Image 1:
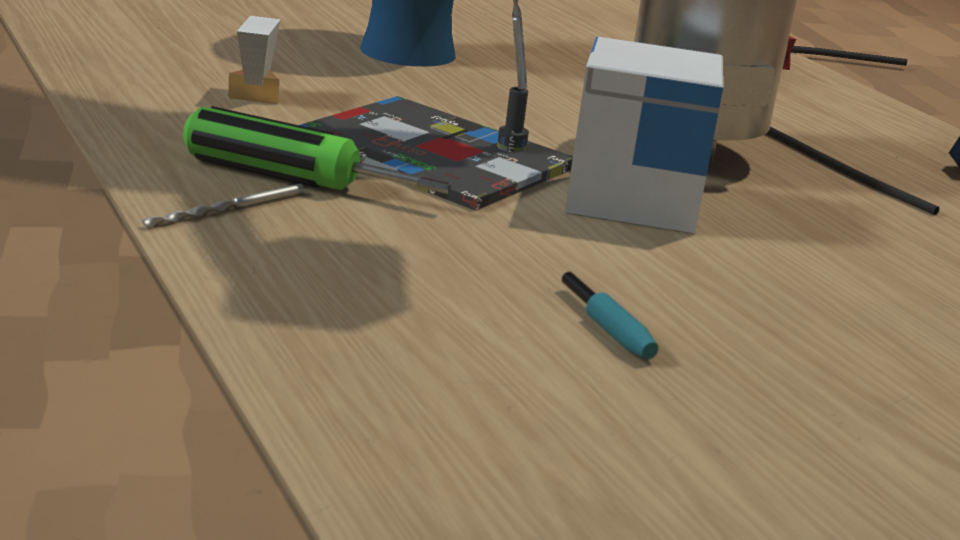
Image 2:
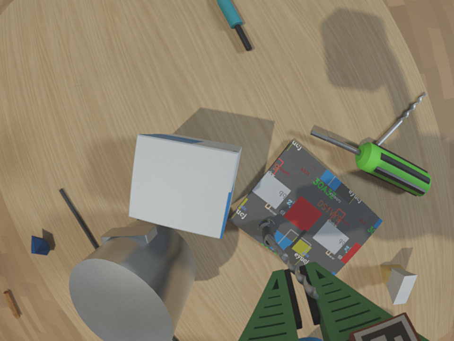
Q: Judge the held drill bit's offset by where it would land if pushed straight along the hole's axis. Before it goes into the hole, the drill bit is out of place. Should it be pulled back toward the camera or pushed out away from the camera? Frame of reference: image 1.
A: Pushed out
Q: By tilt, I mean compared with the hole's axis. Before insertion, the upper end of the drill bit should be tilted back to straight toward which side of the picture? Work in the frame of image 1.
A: Right
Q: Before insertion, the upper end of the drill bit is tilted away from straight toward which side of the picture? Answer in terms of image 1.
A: Left
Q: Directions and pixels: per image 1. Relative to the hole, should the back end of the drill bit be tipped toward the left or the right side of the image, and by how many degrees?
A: Toward the right side, 11 degrees
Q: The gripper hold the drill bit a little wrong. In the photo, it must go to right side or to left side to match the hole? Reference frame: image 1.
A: Left side
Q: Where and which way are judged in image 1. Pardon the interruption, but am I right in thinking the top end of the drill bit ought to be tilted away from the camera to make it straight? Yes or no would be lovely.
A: Yes
